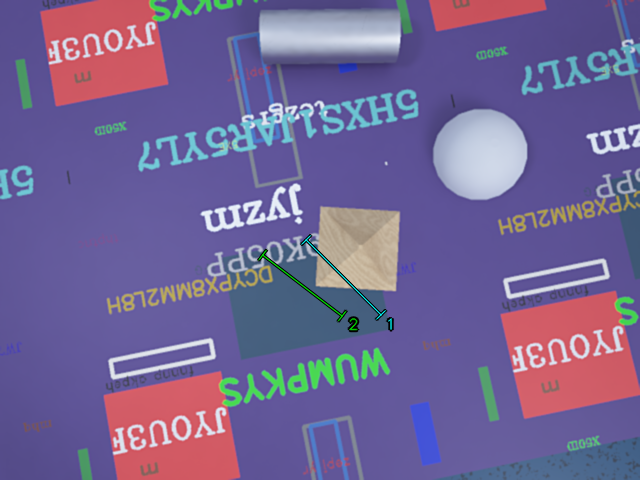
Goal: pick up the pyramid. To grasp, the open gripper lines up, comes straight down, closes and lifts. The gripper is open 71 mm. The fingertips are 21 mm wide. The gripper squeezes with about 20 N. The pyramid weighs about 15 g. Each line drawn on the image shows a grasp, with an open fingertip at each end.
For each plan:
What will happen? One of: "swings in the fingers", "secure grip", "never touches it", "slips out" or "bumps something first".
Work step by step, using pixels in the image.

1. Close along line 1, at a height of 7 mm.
Open fingertips: [306, 239] and [381, 314]
Way in: clear.
The fingers overlap it by 10 mm from their tips.
They meet a corner or a slope.
That's too steep for friction to hold.
Answer: slips out
